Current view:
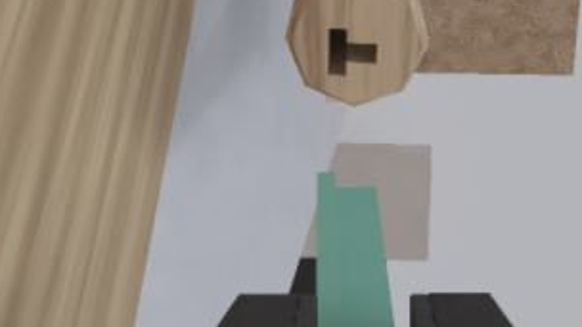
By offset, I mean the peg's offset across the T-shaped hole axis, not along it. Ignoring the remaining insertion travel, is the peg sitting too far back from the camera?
Yes.
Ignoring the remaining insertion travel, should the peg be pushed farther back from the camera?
No.
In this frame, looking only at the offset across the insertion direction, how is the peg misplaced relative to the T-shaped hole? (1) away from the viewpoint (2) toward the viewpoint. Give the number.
1
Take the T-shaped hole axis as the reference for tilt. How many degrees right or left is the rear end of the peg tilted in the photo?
3° right.
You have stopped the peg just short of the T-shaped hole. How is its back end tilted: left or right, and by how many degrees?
Right, 3°
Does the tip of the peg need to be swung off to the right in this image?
Yes.
